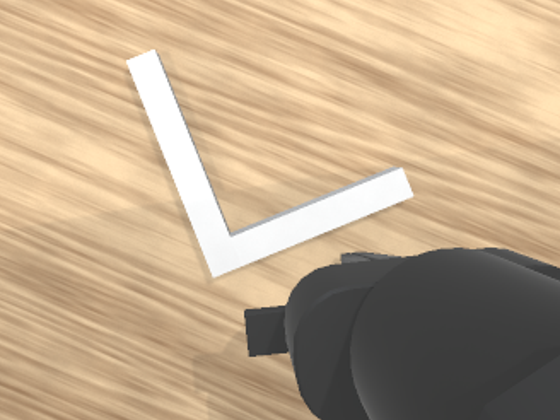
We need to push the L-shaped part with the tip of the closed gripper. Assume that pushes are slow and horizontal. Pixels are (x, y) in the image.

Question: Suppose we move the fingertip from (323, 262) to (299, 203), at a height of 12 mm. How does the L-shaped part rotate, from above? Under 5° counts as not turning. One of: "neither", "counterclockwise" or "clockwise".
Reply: counterclockwise
